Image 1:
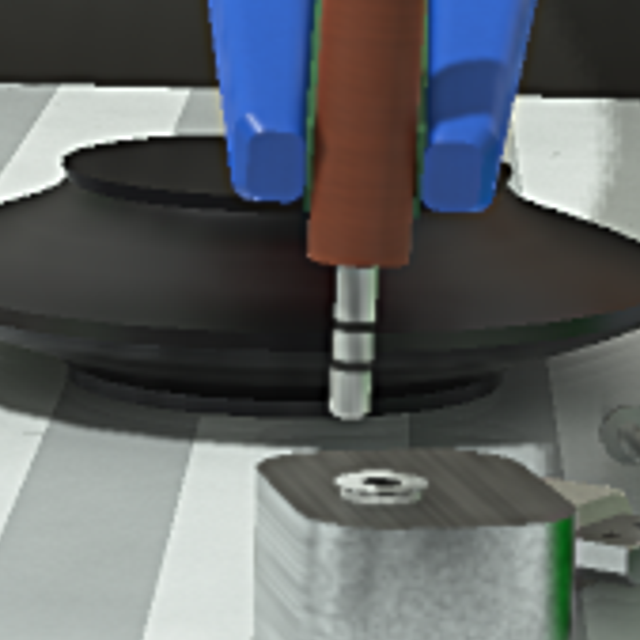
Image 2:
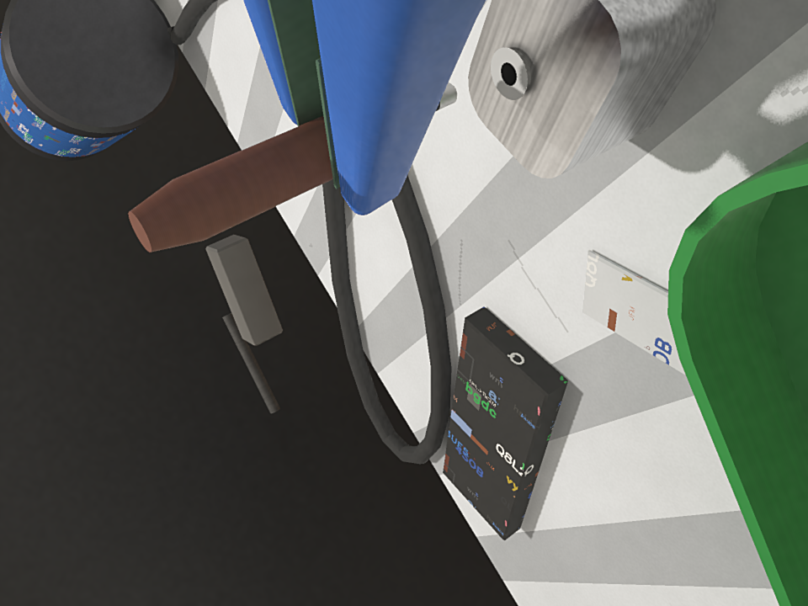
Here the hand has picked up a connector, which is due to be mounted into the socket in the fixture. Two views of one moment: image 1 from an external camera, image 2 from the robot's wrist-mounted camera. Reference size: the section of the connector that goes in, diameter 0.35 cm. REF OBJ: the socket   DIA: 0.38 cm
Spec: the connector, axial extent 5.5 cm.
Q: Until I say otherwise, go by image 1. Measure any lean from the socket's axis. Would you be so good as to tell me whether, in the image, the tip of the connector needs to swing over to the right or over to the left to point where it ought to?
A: It needs to swing 2° over to the right.

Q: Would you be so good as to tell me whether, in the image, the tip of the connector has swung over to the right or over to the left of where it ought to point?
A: It has swung 2° over to the left.

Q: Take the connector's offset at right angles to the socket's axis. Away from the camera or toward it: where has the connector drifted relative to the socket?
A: Toward it
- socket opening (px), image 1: [381, 482]
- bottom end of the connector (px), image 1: [349, 415]
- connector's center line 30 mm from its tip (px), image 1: [369, 74]
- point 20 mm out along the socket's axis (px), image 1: [387, 262]
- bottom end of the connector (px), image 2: [452, 91]
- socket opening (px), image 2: [508, 74]
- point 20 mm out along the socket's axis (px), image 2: [411, 113]
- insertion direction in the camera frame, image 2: [0.79, -0.43, 0.44]
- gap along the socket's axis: 7 mm
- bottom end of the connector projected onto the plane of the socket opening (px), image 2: [484, 78]
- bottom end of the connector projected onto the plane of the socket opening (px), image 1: [347, 494]

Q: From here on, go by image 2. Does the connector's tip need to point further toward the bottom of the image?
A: Yes
